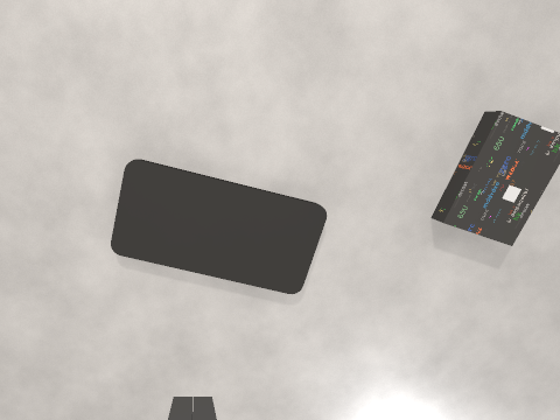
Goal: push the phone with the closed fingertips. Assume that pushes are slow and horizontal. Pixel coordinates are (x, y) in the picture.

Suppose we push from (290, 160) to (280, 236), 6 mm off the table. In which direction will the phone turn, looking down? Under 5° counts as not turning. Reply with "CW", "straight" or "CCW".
CW
